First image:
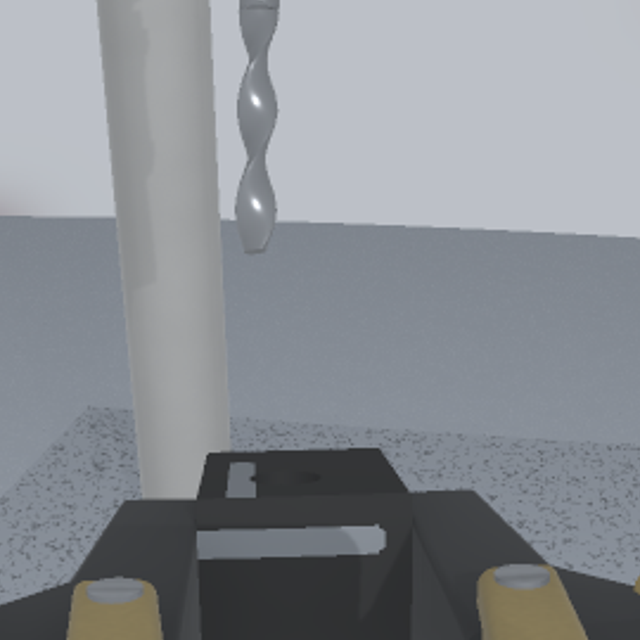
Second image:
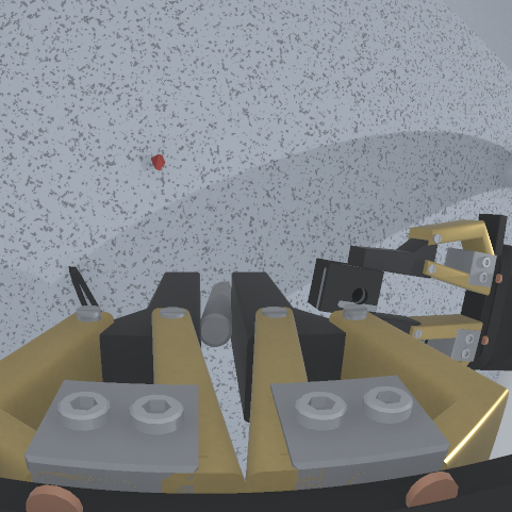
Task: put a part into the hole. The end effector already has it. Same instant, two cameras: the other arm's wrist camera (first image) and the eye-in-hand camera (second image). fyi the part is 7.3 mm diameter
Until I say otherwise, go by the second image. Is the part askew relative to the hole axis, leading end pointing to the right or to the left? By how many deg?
Right, 6°
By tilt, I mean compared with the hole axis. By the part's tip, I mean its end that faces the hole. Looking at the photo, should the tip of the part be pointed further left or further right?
It should be pointed further left.
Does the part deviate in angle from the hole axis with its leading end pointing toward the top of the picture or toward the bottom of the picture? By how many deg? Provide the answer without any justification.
Down, 4°
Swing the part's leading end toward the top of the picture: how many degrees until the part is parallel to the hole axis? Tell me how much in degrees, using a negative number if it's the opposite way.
4
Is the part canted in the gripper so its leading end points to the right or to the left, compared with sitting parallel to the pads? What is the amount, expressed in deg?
Right, 4°
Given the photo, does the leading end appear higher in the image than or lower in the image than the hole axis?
Higher
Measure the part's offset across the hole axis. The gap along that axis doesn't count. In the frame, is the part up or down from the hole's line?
It's up from the line in the frame.
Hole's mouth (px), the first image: (285, 477)
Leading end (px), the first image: (255, 251)
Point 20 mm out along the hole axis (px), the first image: (281, 299)
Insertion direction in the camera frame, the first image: [0.03, 1.00, 0.09]
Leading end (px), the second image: (221, 289)
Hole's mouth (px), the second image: (360, 296)
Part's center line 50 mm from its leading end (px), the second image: (218, 309)
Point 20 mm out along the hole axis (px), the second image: (377, 304)
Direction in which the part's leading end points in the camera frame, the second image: [0.08, 0.06, 0.99]
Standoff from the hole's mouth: 26 mm
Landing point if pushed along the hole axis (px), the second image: (216, 278)
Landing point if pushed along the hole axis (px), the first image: (259, 401)
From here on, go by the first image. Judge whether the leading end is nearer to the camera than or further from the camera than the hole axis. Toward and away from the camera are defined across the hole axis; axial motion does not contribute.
Further
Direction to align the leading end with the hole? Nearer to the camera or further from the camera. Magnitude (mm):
Nearer, 67 mm
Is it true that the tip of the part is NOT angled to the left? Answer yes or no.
no
